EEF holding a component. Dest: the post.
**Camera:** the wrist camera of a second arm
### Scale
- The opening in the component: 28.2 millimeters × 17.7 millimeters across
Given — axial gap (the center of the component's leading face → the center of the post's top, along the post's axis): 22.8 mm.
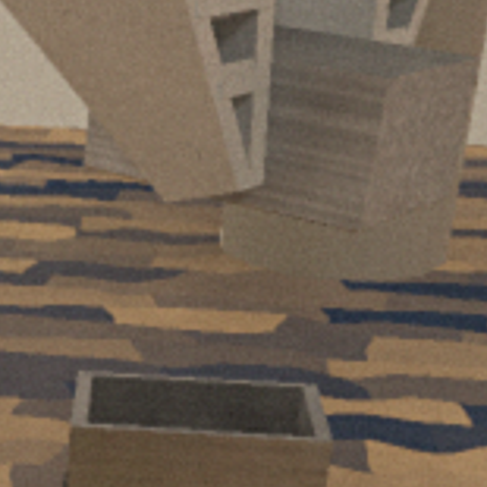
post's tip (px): (198, 404)
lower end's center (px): (264, 182)
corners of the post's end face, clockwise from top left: (78, 371), (316, 384), (333, 442), (70, 425)
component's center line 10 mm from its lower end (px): (280, 85)
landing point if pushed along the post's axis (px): (240, 383)
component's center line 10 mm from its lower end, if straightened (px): (275, 85)

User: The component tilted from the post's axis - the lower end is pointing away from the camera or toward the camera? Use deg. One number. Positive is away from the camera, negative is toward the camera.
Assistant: +1

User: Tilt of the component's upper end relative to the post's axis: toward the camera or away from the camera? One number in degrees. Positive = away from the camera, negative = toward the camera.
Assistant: -1

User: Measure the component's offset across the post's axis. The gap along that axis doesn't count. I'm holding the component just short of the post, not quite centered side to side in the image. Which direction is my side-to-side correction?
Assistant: Leftward.

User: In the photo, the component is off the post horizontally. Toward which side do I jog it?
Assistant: The left side

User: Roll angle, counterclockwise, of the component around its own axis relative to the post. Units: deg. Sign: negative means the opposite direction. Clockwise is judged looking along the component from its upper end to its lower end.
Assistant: -33

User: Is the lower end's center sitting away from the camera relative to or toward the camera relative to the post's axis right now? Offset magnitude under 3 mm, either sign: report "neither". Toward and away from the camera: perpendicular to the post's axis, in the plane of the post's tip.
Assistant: away

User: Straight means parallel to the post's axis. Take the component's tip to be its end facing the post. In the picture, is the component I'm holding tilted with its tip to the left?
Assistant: Yes

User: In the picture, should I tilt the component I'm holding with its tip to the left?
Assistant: No

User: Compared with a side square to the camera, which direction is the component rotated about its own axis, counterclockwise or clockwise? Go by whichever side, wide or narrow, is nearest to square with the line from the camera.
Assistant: clockwise
